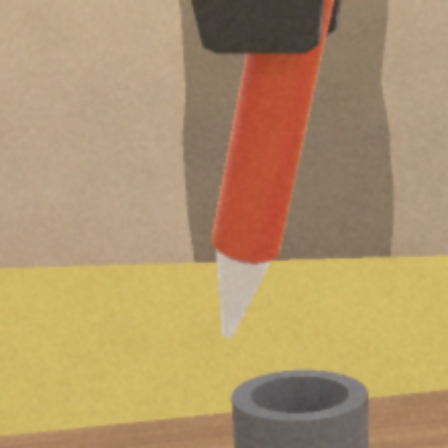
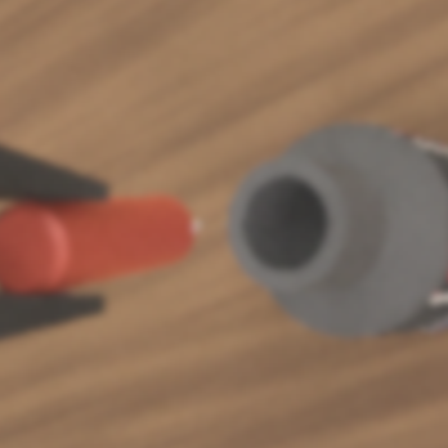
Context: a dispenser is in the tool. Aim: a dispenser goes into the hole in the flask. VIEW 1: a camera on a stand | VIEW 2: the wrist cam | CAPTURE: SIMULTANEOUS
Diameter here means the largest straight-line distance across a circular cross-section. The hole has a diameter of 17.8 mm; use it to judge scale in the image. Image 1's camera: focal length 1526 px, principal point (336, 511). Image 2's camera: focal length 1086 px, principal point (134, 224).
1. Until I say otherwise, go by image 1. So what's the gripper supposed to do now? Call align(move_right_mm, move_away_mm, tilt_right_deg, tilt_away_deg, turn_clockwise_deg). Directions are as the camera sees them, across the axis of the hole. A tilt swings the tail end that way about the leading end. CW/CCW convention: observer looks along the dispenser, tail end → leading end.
align(12.3, -1.9, -13, 8, 0)
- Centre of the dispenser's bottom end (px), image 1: (227, 334)
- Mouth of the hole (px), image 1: (299, 394)
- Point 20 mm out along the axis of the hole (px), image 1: (295, 287)
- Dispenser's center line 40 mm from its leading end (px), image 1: (270, 120)
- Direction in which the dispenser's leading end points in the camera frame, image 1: [-0.21, 0.81, 0.54]
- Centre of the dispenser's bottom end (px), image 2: (194, 225)
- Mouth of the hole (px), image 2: (284, 223)
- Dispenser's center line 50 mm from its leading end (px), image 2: (81, 242)
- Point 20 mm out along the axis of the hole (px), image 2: (227, 218)
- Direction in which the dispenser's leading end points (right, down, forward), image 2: [0.37, -0.04, 0.93]
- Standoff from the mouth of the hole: 11.2 mm
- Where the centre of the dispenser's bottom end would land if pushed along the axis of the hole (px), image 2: (226, 228)
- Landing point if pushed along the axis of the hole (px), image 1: (231, 393)
